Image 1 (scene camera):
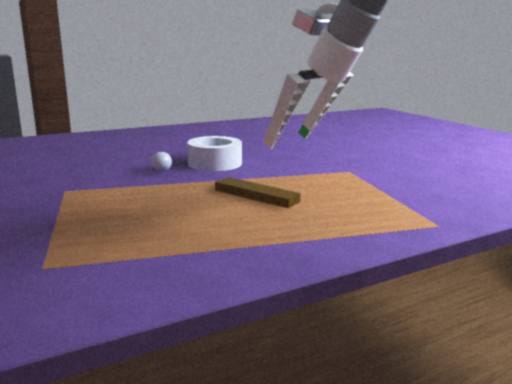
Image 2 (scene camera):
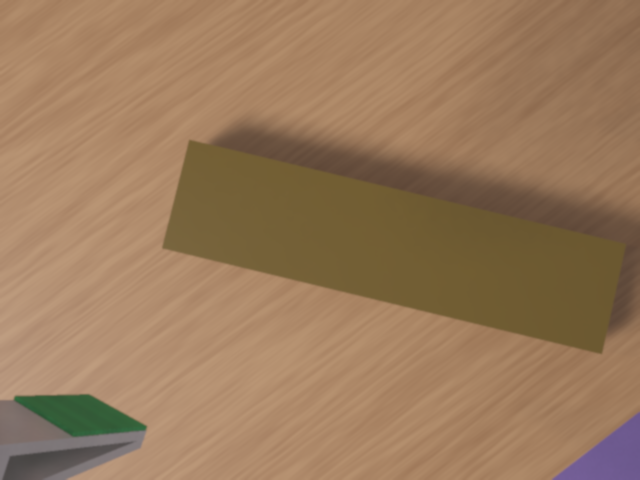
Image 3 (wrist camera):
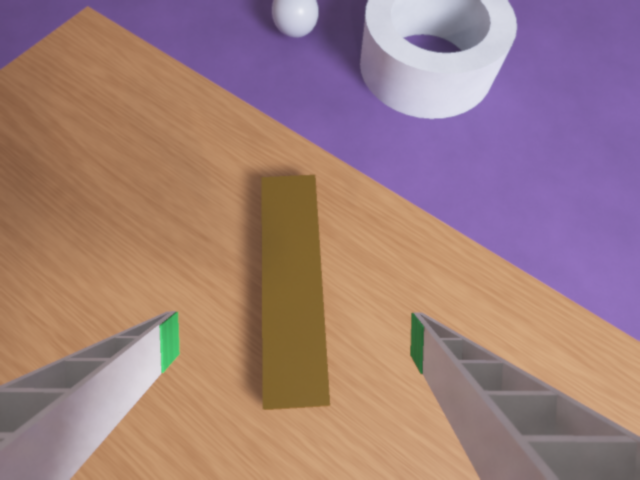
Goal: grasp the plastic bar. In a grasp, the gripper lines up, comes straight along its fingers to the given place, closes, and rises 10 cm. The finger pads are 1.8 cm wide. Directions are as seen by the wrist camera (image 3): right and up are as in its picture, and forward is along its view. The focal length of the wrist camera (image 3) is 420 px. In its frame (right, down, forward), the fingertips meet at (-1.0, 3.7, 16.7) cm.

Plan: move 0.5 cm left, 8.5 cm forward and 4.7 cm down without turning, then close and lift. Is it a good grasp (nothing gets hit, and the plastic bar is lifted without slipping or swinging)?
Yes.

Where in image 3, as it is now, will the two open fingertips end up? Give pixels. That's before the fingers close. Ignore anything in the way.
(218, 379) and (372, 380)

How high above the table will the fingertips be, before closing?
0.9 cm

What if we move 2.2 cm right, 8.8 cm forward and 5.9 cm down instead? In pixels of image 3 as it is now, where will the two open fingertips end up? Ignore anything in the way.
(264, 397) and (415, 398)
